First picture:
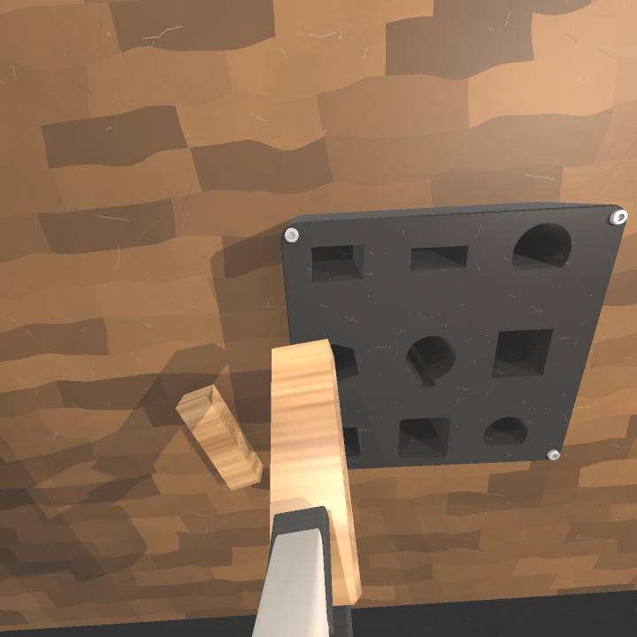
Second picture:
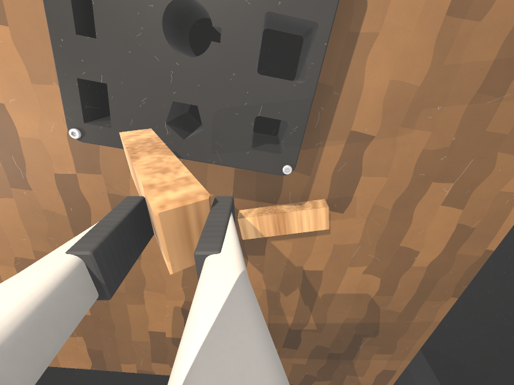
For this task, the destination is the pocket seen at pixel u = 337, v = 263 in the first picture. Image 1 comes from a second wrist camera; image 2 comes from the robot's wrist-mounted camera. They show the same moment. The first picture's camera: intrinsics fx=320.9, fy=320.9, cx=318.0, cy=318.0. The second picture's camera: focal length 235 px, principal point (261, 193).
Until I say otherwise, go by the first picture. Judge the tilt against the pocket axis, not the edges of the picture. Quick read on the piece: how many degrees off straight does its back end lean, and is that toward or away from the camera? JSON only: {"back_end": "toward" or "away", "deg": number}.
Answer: {"back_end": "away", "deg": 33}
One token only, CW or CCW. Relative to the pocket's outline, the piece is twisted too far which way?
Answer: CCW
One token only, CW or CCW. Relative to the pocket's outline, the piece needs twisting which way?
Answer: CW
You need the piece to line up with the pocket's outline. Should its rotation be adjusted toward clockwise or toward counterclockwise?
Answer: It should be adjusted toward clockwise.
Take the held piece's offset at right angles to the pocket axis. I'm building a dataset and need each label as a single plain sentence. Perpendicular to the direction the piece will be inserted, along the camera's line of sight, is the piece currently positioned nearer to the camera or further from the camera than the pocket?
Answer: It is positioned further from the camera.
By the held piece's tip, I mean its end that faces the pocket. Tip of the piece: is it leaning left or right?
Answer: Left.
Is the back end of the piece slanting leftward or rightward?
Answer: It slants rightward.
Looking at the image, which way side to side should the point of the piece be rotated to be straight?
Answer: Right
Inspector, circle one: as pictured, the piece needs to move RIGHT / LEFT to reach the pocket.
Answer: Right
